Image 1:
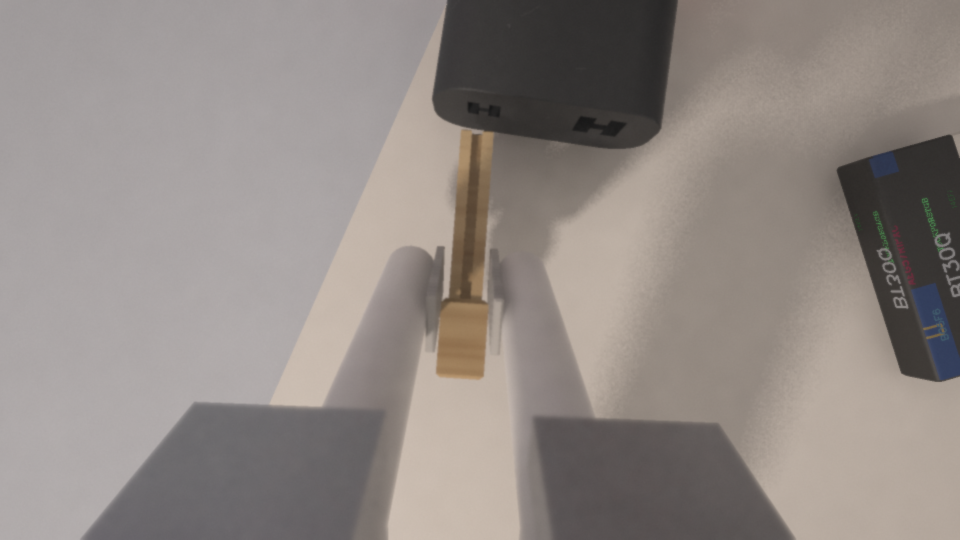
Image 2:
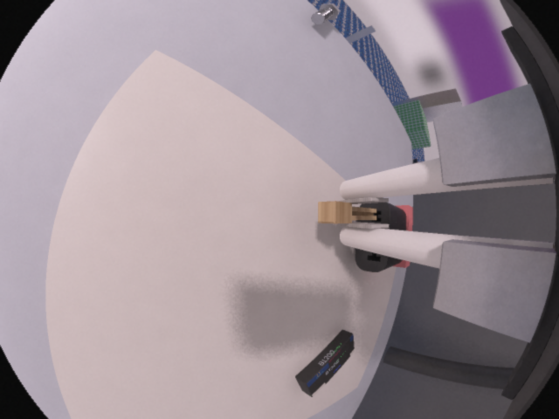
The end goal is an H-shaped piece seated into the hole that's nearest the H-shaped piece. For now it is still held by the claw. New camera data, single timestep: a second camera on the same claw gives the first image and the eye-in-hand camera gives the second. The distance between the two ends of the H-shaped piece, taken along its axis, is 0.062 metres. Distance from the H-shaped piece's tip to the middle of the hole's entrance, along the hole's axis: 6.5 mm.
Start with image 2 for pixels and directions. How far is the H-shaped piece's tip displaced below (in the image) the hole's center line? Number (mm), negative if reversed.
-0.5

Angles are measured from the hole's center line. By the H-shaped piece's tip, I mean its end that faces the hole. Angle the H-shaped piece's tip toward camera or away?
toward

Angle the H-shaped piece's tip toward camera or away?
toward

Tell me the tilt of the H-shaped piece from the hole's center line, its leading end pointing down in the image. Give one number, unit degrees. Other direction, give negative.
-4

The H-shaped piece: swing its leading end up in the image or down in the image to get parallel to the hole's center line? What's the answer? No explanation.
down
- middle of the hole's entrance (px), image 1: [483, 109]
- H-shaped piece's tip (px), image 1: [477, 135]
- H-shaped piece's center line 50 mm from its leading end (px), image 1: [463, 327]
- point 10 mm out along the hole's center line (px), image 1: [478, 147]
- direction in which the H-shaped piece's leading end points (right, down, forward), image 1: [0.07, -0.99, 0.08]
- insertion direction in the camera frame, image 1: [0.15, -0.99, 0.05]
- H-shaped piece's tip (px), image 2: [371, 214]
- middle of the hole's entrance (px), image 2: [376, 216]
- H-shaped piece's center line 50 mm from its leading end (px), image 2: [337, 212]
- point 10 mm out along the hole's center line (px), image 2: [371, 215]
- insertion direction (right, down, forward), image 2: [0.76, 0.10, 0.64]
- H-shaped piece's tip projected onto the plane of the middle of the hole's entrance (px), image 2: [374, 215]
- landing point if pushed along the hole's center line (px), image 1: [480, 111]

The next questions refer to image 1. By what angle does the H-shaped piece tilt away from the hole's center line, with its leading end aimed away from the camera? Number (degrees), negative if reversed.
2
